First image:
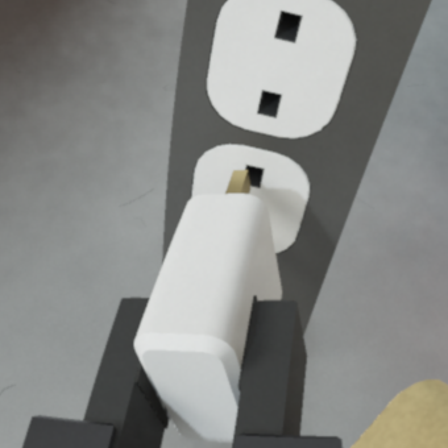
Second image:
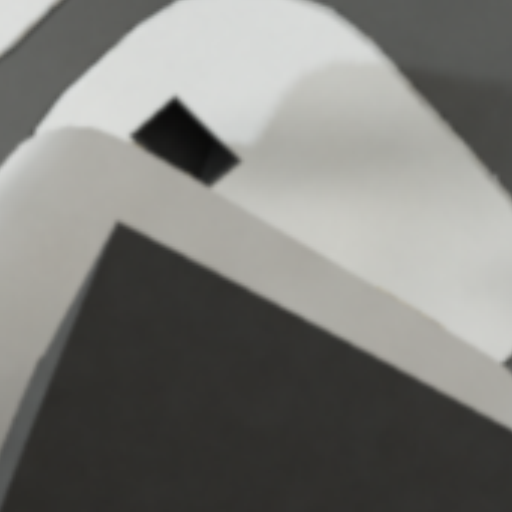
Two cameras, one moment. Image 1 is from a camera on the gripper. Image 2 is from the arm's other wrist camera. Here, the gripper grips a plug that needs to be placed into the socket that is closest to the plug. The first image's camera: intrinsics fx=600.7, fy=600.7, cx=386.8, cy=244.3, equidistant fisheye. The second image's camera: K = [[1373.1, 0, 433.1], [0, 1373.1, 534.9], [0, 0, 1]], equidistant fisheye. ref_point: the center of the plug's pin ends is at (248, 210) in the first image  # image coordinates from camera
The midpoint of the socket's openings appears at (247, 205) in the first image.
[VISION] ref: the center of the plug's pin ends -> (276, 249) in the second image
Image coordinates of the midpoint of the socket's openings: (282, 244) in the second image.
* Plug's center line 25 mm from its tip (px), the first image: (230, 272)
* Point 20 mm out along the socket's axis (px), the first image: (235, 256)
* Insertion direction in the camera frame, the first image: [0.00, -0.72, 0.69]
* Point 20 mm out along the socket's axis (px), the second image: (254, 383)
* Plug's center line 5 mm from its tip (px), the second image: (265, 279)
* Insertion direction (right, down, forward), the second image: [0.00, -0.64, 0.77]
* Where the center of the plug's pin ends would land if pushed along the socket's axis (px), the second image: (280, 232)
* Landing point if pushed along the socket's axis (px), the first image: (249, 203)
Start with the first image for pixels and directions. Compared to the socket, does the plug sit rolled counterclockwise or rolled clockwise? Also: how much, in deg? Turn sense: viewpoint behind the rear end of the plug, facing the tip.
18° counterclockwise
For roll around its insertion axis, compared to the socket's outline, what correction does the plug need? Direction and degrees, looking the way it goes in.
Clockwise 18°
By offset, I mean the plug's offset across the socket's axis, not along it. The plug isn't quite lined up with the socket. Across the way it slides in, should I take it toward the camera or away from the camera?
away
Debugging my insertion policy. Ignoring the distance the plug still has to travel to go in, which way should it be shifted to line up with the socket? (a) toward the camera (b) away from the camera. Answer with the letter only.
b
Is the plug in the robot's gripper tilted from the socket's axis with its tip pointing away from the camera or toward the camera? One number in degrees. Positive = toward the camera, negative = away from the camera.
-4
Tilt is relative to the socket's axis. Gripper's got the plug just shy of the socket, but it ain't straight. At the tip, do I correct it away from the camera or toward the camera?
Toward
